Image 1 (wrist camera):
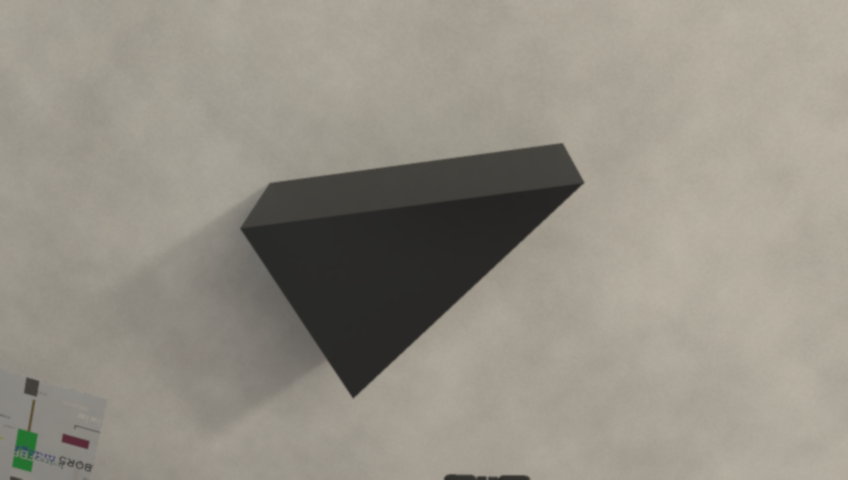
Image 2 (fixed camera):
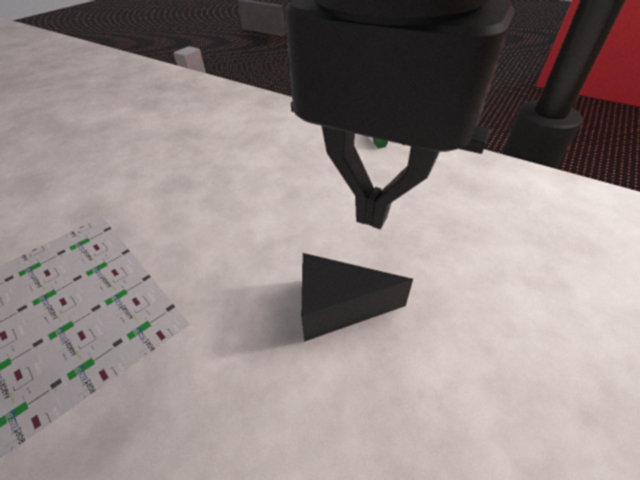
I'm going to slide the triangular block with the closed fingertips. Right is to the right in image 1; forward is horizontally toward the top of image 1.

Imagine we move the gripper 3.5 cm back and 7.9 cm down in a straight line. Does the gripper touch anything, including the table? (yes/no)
no
